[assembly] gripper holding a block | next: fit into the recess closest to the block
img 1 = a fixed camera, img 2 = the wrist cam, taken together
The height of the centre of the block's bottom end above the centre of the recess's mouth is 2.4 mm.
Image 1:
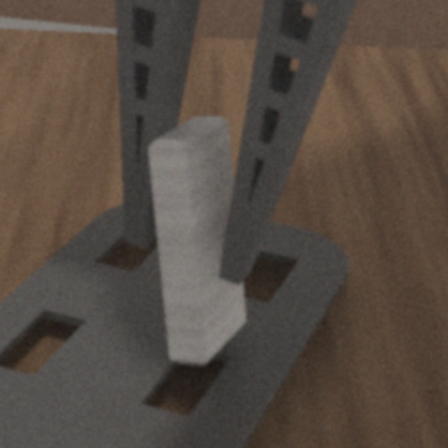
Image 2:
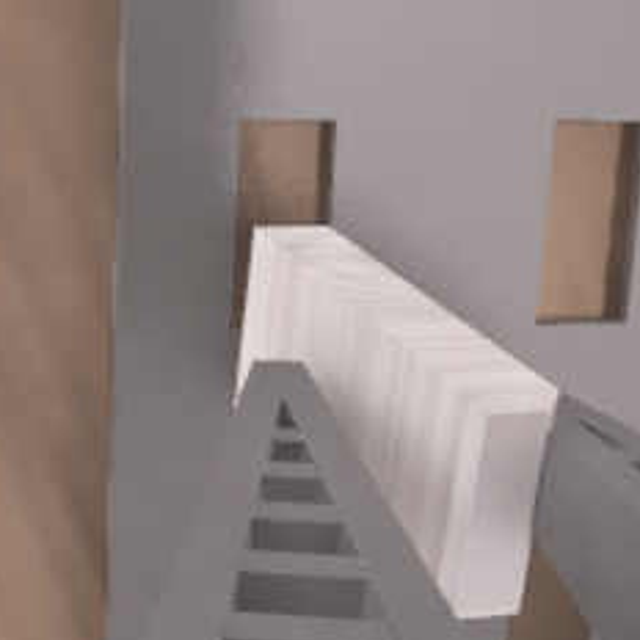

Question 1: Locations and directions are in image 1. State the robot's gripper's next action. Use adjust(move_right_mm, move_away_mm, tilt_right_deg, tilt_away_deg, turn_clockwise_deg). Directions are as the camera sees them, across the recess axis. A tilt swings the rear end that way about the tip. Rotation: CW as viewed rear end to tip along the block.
adjust(-3.4, -6.6, 8, -9, -2)
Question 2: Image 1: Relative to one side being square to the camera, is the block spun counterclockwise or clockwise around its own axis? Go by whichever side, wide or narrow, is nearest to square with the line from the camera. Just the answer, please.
clockwise
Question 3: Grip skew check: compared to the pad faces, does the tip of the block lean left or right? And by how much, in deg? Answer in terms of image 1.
18° right
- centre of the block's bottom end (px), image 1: x=209, y=345
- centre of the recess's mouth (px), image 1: x=187, y=379
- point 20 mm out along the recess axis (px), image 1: x=193, y=273
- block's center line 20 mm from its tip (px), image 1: x=199, y=234
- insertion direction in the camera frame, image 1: [-0.09, 0.94, 0.34]
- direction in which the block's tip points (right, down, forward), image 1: [0.07, 0.98, 0.21]
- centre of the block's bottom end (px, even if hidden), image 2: x=275, y=315
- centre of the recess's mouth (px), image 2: x=283, y=225
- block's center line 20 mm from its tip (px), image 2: x=378, y=405
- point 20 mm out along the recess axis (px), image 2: x=341, y=282
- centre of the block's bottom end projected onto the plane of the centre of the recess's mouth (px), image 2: x=269, y=308
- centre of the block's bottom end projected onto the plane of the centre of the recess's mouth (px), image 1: x=209, y=357
